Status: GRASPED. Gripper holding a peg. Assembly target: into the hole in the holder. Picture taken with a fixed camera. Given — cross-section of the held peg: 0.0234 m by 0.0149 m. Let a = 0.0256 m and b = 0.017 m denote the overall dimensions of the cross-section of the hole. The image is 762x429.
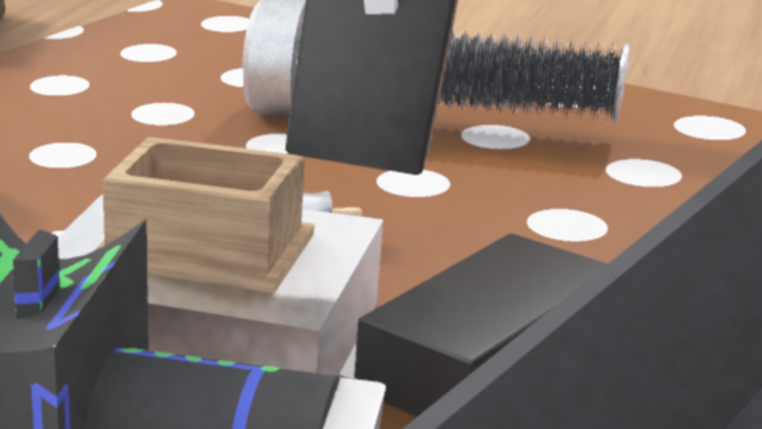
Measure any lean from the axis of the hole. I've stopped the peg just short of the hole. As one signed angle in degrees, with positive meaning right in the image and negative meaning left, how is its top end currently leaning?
6°
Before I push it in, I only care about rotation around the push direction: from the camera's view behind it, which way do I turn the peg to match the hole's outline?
Clockwise
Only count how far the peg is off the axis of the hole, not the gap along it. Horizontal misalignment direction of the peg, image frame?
right
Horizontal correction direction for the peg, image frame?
left
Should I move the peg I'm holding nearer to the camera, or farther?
I should move it farther.
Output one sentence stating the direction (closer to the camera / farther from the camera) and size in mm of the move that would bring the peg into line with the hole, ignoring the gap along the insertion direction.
Move it 5.9 mm farther from the camera.
